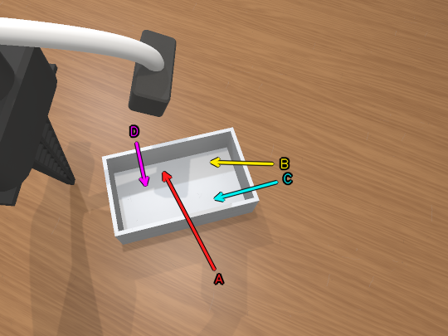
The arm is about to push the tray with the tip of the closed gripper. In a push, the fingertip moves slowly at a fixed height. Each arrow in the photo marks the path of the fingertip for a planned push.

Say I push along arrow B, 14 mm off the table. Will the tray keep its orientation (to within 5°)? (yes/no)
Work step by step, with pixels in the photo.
The push goes from [272, 163] to [211, 162].
In the photo, it goes mostly left.
The center of mass is at [178, 187].
The push's line passes above the center of mass.
Pushing left, above the center of mass, turns it counterclockwise.
Answer: no
